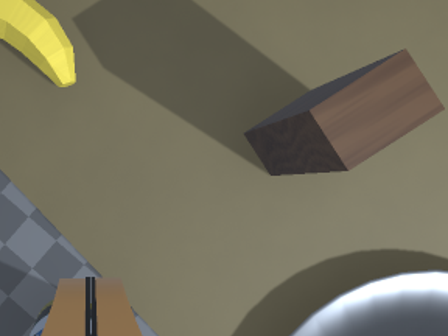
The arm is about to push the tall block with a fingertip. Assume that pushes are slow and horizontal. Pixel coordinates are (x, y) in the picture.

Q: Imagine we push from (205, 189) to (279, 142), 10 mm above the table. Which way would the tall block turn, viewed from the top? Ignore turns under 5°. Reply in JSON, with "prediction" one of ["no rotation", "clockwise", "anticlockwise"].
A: {"prediction": "no rotation"}
